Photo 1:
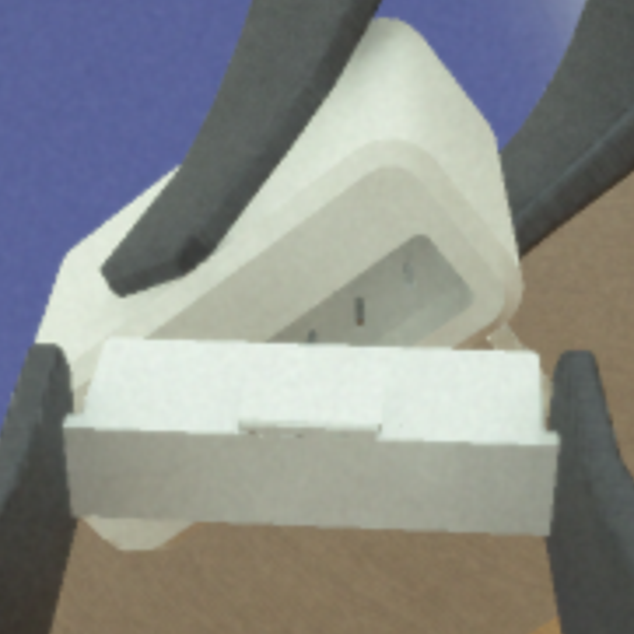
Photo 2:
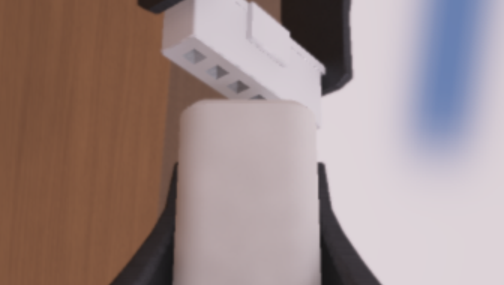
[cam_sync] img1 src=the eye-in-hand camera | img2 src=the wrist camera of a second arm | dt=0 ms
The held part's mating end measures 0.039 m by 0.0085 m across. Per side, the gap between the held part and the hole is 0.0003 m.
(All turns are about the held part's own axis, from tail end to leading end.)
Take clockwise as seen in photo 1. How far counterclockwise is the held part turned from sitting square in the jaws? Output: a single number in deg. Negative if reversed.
0
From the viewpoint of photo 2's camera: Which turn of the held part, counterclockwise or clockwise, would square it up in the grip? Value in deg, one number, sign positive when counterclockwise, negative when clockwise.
0
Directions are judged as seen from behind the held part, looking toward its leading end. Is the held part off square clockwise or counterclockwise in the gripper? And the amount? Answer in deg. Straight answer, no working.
0°
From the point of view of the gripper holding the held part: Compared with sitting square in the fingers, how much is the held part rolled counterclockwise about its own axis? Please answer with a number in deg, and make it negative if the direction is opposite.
0
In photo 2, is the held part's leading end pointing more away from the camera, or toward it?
Toward
